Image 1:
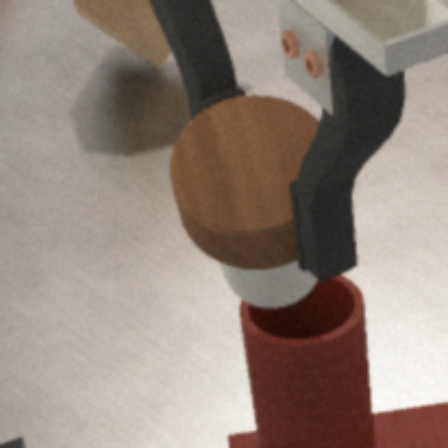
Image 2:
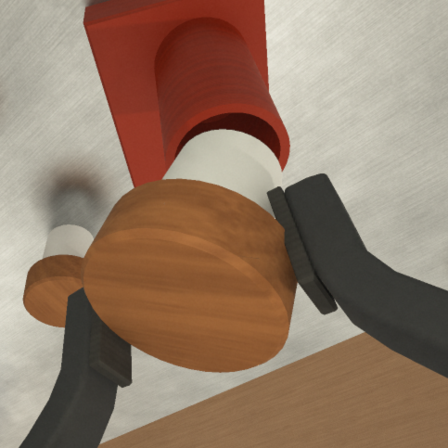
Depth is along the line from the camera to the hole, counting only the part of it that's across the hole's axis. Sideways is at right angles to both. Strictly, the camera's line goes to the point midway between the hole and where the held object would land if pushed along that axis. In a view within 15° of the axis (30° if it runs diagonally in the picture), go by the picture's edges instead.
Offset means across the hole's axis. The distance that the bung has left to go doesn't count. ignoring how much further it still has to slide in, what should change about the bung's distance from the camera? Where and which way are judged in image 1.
make it farther
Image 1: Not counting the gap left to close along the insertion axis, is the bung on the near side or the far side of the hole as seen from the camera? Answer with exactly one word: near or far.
near
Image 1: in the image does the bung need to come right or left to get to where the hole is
right
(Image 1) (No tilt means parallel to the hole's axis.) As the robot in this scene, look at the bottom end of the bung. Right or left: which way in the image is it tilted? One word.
right
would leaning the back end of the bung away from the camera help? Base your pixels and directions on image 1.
yes
